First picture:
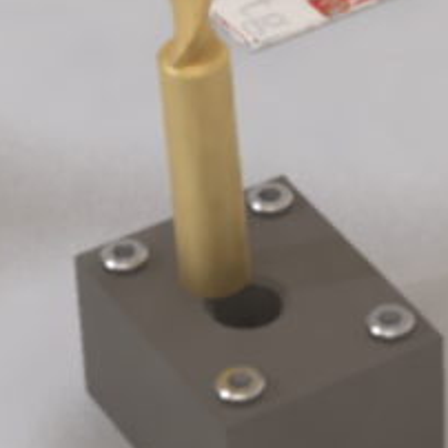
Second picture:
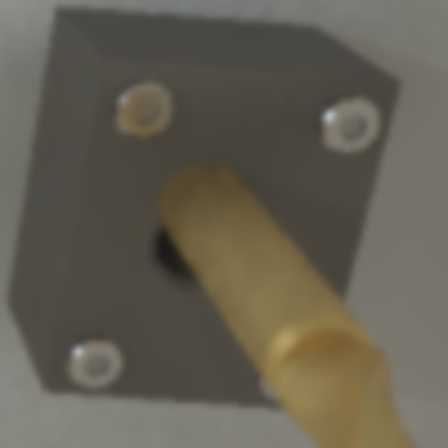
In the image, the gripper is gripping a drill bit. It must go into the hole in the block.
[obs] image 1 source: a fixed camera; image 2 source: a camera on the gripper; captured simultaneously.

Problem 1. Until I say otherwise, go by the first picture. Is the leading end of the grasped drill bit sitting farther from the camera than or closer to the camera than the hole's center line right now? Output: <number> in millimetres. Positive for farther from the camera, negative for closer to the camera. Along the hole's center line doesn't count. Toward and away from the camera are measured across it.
5

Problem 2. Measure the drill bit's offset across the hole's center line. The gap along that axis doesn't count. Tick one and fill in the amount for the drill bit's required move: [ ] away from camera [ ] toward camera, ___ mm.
Toward camera, 5 mm

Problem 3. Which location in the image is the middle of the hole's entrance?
[246, 301]

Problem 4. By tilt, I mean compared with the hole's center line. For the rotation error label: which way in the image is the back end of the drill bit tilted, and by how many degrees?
Left, 2°

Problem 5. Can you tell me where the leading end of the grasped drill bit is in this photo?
[216, 280]

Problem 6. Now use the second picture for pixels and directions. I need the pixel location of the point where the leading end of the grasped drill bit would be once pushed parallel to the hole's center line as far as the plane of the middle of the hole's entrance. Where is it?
[198, 199]

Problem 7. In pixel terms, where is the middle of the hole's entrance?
[200, 246]

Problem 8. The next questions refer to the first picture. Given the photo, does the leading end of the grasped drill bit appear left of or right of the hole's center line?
Left

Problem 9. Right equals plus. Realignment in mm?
4 mm

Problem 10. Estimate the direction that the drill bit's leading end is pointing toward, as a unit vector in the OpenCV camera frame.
[0.04, 0.81, 0.58]

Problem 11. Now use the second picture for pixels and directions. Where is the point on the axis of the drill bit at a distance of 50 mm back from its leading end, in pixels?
[358, 414]

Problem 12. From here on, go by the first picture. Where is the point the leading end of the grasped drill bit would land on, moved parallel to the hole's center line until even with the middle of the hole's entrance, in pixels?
[216, 281]

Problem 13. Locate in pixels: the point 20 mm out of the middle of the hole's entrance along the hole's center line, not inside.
[241, 191]

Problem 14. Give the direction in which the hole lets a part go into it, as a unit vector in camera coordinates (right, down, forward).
[0.01, 0.83, 0.56]

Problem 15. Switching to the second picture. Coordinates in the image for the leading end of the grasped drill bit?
[198, 199]

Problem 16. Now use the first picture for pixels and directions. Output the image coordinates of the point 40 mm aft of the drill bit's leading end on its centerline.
[193, 59]
